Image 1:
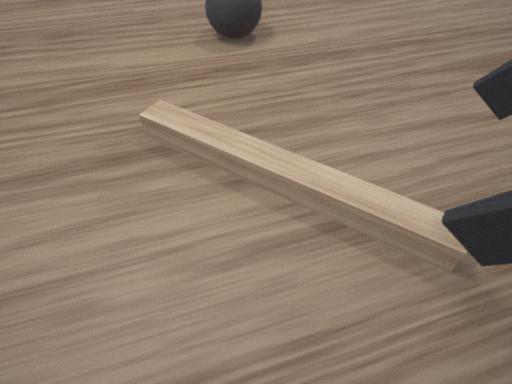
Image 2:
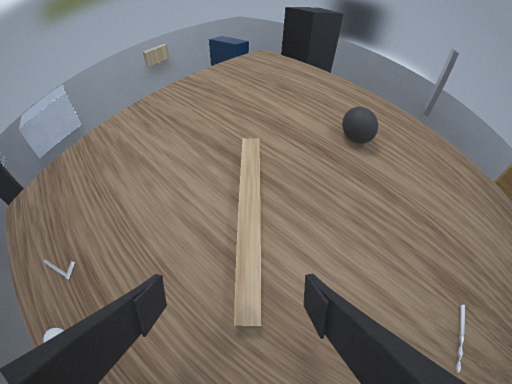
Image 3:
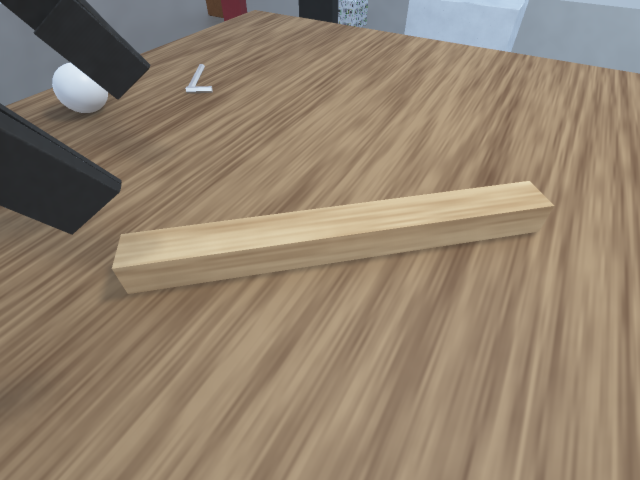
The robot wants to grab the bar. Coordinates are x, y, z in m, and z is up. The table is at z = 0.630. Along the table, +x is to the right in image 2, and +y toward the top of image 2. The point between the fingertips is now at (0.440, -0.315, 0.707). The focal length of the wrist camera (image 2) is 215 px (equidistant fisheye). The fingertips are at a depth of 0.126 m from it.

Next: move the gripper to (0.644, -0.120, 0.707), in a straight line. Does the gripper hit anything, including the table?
No

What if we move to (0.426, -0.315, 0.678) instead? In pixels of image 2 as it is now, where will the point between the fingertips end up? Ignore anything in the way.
(217, 298)

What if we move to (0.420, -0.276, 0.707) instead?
(207, 238)
